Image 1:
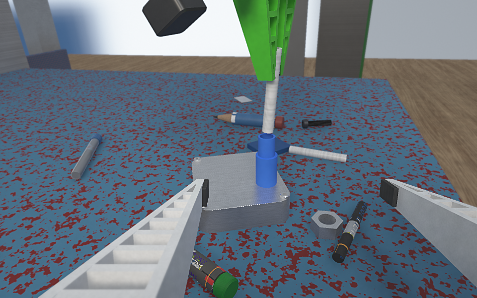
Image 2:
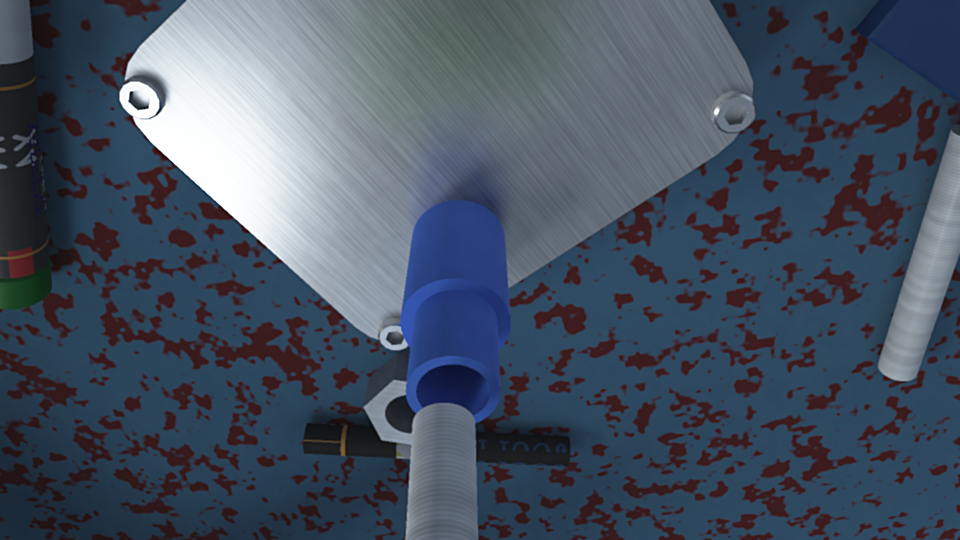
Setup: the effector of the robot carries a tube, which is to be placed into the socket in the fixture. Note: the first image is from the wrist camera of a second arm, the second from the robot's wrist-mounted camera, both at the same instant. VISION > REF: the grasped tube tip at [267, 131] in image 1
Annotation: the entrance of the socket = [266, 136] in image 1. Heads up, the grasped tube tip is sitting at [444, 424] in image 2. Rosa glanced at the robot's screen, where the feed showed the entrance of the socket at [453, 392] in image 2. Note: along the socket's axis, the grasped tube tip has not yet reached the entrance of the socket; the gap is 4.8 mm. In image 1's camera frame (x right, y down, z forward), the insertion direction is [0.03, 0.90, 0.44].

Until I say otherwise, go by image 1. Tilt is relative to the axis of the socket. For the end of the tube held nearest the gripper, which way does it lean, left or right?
right

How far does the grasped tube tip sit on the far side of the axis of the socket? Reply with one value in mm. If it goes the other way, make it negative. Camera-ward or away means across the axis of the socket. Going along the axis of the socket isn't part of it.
-1.5

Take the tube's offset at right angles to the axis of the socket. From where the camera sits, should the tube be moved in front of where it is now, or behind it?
behind

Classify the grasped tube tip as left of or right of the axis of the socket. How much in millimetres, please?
Right, 0.6 mm

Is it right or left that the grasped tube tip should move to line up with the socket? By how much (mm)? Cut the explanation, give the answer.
Left, 0.6 mm
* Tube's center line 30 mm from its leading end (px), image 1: [271, 91]
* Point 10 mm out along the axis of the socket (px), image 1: [266, 123]
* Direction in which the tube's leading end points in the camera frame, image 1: [-0.04, 0.89, 0.45]
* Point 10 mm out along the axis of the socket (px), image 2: [451, 447]
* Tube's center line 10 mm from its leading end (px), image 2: [442, 488]
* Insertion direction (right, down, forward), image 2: [-0.01, -0.54, 0.84]
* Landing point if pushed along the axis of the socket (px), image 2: [445, 399]
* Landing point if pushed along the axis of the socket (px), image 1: [267, 137]
